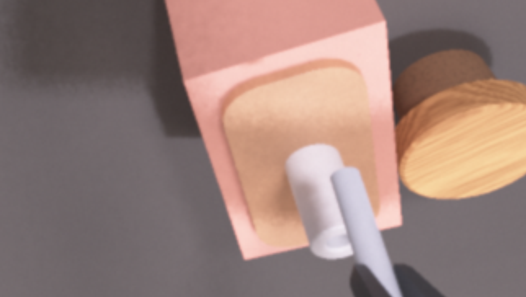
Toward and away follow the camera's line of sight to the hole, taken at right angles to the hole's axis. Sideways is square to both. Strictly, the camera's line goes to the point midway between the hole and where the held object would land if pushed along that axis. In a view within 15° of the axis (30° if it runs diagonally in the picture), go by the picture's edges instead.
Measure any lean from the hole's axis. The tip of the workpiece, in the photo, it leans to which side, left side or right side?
right
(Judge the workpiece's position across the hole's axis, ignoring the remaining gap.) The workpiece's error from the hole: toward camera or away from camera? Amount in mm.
Toward camera, 30.6 mm.
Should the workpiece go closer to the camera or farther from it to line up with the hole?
Farther
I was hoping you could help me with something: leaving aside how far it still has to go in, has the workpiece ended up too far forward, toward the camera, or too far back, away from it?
forward
